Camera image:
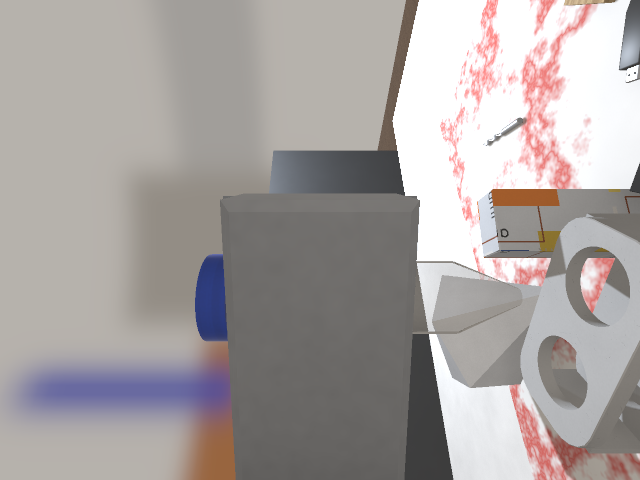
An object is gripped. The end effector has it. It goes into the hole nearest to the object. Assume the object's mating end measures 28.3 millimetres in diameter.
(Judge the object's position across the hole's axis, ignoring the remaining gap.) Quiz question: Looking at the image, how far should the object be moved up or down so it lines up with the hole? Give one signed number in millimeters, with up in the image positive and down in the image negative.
+4.2 mm

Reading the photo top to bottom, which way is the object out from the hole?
Toward the bottom

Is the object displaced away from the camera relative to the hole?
Yes
